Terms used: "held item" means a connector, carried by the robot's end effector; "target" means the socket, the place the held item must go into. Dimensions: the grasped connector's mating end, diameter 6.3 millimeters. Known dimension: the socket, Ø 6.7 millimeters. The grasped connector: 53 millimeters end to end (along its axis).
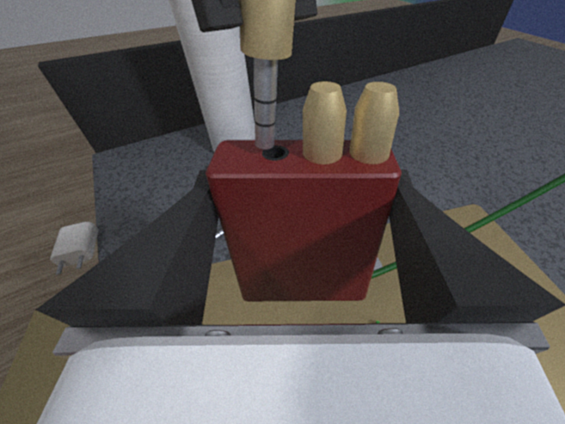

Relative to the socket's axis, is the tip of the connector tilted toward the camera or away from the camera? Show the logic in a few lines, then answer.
If it were straight, the connector would be seen about 58° from end-on
It's seen about 56° from end-on
Its rear end leans 58 - 56 = 2° toward the camera, so its tip points away from the camera
So: away
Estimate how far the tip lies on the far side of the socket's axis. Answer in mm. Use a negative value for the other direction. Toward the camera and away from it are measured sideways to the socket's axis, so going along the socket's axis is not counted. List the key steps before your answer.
Tip at [264, 146], socket at [275, 152]
Gap along the axis ≈ 2.7 mm
Pushed straight in, it lands at [265, 152]
Its miss has a component of 0.9 px away from the camera
Scale that way ≈ 1.62 px/mm
Offset = 0.9 / 1.62 = 0.6 mm
So: +0.6
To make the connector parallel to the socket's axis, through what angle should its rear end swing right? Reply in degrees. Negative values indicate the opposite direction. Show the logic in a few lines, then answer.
Tip at [264, 146]
30 mm back along its center line: [266, 51]
If it were straight, that would be at [253, 49]
The difference has a component of 12.2 px right
At about 3.81 px/mm, that's 12.2 / 3.81 = 3.2 mm
Its rear end leans asin(3.2 / 30) = 6° that way, so its tip points left
So: -6
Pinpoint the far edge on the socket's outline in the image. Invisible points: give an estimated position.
[274, 147]
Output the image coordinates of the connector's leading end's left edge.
[257, 146]
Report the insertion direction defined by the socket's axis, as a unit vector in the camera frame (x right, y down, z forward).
[-0.01, 0.77, 0.64]
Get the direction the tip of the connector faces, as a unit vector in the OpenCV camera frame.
[-0.12, 0.75, 0.65]
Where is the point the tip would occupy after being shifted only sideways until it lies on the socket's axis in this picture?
[275, 146]
